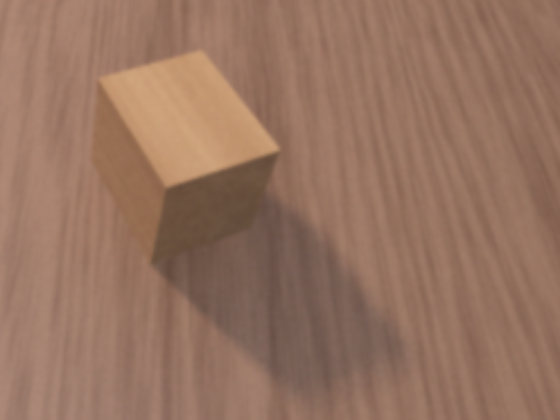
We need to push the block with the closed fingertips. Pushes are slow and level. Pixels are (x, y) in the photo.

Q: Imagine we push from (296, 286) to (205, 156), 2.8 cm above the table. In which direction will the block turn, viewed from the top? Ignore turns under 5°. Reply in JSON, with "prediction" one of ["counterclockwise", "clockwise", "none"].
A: {"prediction": "none"}
